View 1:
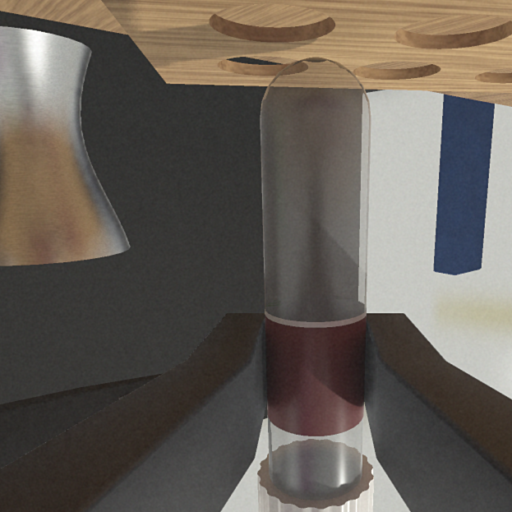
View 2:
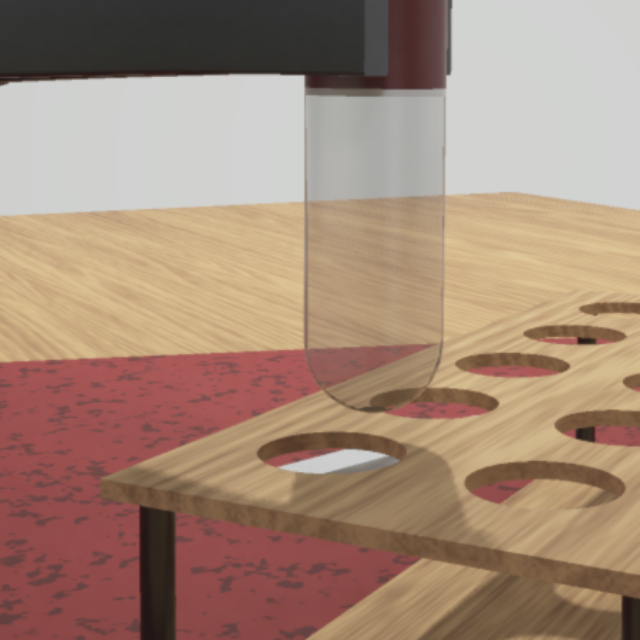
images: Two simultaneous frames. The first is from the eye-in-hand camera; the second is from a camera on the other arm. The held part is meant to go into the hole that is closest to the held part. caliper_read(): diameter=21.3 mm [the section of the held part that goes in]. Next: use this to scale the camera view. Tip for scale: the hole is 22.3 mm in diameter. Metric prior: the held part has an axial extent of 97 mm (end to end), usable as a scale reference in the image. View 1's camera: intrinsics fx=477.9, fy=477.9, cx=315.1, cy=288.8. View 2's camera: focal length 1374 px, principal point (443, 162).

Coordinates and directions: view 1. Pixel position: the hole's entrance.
(272, 25)
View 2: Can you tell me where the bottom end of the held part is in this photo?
(373, 409)
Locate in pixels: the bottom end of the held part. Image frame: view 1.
(315, 59)
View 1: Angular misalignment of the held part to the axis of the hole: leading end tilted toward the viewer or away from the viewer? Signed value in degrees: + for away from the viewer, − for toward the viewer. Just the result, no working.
0
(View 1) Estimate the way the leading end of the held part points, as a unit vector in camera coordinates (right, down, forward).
[0.00, -0.97, -0.23]
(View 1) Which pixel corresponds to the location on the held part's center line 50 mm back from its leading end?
(315, 315)
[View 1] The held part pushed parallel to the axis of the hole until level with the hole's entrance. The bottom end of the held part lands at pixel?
(315, 31)
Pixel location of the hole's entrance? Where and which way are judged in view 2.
(332, 451)
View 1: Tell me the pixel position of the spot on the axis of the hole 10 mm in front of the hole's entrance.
(274, 85)
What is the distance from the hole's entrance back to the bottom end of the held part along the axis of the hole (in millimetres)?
4.8 mm
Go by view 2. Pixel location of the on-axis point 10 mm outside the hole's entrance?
(332, 385)
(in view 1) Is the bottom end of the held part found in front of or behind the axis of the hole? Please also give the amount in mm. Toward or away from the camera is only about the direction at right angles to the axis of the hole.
behind, 3.4 mm
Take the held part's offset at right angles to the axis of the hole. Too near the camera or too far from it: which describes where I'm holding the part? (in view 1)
Too far from it.
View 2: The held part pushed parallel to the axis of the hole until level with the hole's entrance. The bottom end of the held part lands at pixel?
(373, 440)
